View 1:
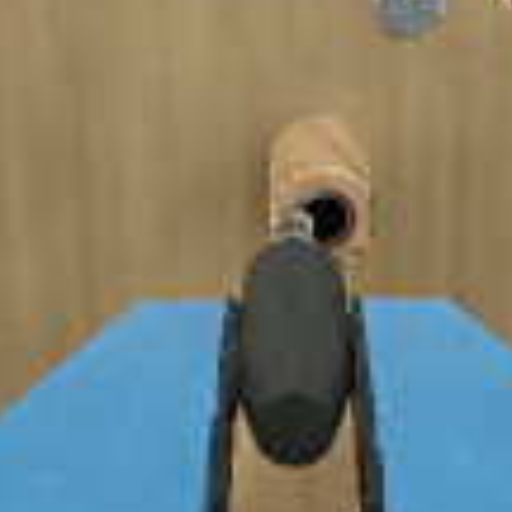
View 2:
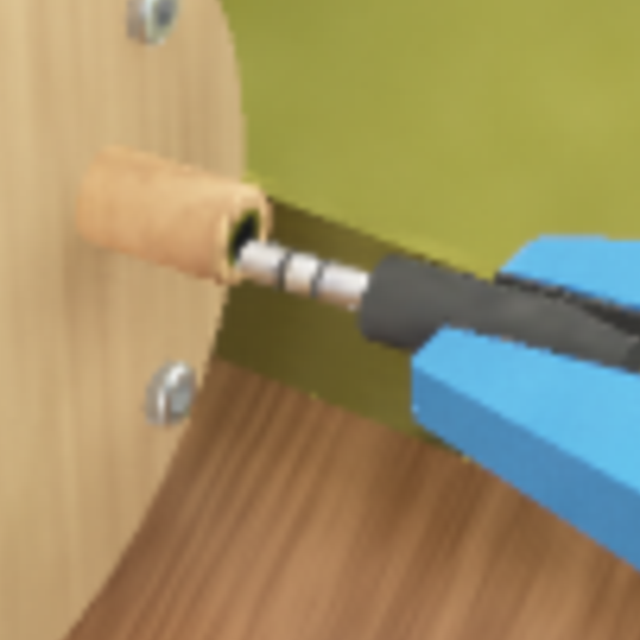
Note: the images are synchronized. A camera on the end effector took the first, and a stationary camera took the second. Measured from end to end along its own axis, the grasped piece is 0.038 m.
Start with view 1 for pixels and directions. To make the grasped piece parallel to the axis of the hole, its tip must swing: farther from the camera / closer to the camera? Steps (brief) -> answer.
If it were straight, the grasped piece would be seen about 21° from end-on
It's seen about 19° from end-on
Its rear end leans 21 - 19 = 2° closer to the camera, so its tip points farther from the camera
So: closer
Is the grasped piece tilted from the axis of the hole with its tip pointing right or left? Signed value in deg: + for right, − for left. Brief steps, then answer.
Tip at (292, 226)
30 mm back along its center line: (293, 375)
If it were straight, that would be at (292, 389)
The difference has a component of 1.6 px right
At about 15.01 px/mm, that's 1.6 / 15.01 = 0.1 mm
Its rear end leans asin(0.1 / 30) = 0° that way
So: 0
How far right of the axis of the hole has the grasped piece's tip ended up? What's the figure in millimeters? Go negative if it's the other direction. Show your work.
Tip at (292, 226), hole at (322, 219)
Gap along the axis ≈ 1.9 mm
Pushed straight in, it lands at (292, 218)
Its miss has a component of 30.0 px left
Scale that way ≈ 11.68 px/mm
Offset = 30.0 / 11.68 = 2.6 mm
So: -2.6
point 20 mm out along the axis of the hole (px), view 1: (327, 316)
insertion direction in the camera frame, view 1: [0.00, -0.37, 0.93]
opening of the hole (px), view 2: (243, 238)
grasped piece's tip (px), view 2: (245, 257)
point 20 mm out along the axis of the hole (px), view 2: (439, 302)
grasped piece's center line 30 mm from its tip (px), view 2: (545, 345)
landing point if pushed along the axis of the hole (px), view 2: (228, 251)
